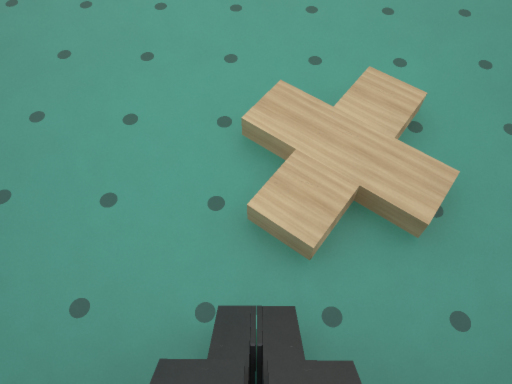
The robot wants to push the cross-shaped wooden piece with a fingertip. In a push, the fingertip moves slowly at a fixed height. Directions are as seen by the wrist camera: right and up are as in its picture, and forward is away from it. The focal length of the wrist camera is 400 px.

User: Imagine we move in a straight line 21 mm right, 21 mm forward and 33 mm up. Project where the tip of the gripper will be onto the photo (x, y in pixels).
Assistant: (311, 219)

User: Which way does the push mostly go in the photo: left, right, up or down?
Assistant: up

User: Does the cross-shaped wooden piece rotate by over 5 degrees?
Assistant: No.
